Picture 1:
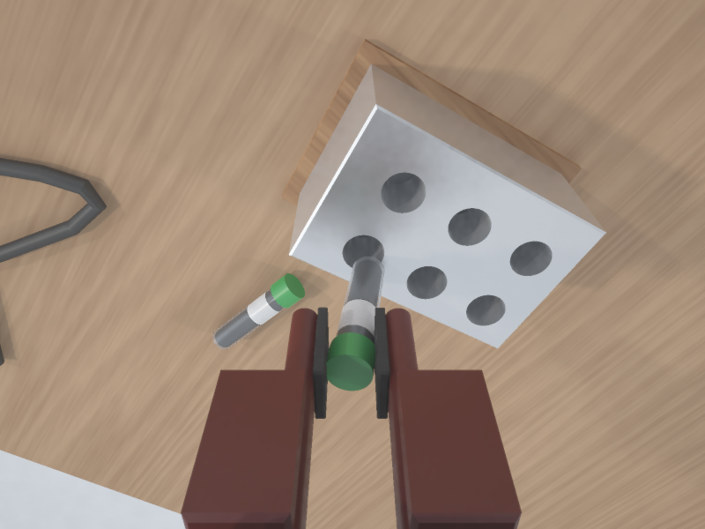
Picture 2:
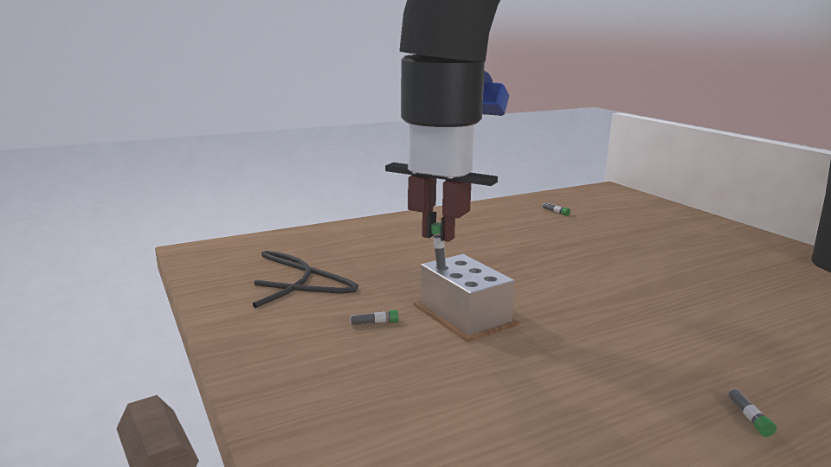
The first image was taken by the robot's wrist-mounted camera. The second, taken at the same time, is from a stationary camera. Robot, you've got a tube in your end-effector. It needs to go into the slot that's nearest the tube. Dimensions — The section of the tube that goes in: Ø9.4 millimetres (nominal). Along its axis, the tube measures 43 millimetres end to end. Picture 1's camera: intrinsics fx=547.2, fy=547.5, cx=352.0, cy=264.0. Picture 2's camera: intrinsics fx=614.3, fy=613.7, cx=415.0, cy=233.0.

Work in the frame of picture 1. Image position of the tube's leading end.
[368, 268]
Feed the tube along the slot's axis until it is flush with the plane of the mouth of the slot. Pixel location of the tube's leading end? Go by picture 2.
[441, 269]
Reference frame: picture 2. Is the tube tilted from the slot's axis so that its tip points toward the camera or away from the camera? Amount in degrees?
3 degrees toward
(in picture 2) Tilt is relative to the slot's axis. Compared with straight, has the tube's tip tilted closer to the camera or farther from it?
Closer to the camera.
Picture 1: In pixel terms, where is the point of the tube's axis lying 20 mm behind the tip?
[360, 310]
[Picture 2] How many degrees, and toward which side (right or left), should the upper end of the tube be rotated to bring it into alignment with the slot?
7° to the right
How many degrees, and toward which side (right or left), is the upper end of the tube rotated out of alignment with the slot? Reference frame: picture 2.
7° to the left
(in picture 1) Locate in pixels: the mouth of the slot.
[363, 253]
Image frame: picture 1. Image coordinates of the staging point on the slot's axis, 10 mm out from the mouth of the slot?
[364, 272]
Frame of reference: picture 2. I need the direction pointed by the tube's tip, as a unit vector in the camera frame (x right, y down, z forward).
[0.10, 0.96, 0.27]
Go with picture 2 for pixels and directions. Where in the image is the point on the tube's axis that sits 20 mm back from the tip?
[439, 248]
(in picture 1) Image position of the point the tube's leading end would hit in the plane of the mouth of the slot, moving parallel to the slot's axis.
[368, 267]
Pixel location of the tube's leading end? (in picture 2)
[441, 269]
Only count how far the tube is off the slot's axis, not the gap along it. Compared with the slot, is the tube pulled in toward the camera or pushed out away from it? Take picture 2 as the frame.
Pulled in
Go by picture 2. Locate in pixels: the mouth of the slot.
[442, 267]
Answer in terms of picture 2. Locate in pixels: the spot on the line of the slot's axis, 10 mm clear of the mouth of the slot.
[442, 257]
